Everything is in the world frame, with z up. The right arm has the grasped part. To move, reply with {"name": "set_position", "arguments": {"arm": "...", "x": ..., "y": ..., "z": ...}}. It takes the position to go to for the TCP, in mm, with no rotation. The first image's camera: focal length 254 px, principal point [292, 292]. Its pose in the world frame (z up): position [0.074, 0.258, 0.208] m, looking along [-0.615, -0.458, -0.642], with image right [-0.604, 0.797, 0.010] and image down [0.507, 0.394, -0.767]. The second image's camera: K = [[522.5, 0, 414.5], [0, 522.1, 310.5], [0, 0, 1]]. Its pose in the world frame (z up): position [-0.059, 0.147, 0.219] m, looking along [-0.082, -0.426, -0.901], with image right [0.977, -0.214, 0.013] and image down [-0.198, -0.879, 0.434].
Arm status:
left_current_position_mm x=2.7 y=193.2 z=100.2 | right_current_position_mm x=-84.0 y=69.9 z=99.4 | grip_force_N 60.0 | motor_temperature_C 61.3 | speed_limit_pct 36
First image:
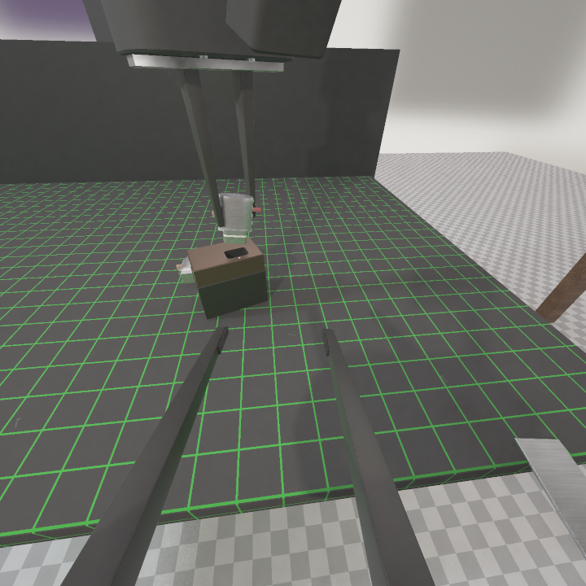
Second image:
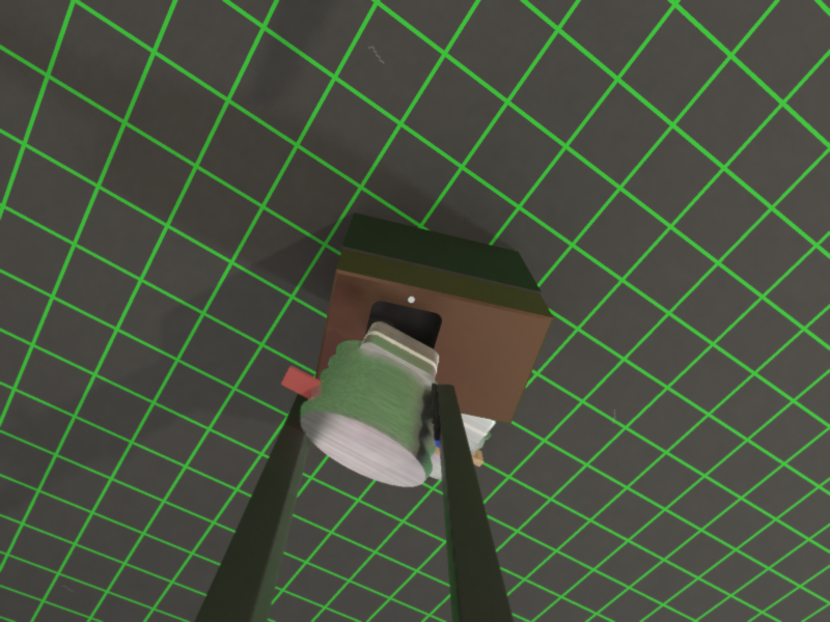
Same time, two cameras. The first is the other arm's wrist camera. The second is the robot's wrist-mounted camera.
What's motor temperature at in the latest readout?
61.3 C
